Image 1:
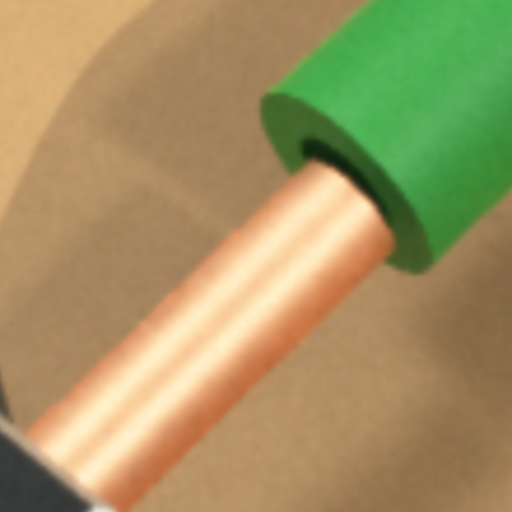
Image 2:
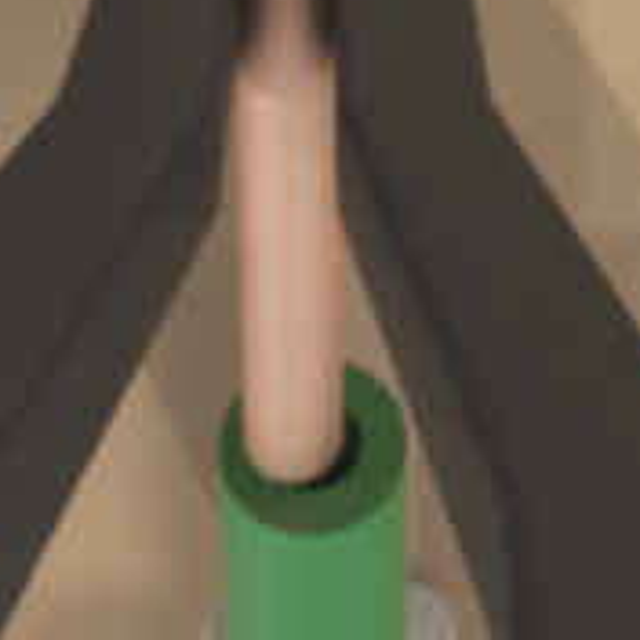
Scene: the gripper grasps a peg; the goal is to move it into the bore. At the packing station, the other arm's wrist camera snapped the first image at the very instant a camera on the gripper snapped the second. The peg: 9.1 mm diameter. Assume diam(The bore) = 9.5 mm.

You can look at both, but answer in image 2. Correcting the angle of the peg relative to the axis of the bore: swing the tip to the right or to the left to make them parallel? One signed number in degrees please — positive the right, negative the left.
+1

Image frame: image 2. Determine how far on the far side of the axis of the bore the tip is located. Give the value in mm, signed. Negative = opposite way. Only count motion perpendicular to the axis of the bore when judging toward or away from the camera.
0

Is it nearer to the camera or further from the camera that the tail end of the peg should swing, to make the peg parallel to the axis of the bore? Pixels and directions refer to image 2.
nearer

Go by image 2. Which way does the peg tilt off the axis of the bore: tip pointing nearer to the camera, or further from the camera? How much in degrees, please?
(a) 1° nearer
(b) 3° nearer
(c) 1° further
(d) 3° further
b
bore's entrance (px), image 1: (345, 185)
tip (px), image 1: (350, 207)
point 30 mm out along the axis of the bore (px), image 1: (62, 453)
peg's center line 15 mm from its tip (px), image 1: (211, 342)
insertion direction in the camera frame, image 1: [0.64, -0.70, 0.30]
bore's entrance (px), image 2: (313, 442)
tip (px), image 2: (293, 436)
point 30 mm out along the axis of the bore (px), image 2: (306, 207)
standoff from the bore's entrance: 1 mm
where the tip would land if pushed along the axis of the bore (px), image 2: (293, 445)
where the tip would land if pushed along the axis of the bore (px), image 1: (362, 195)
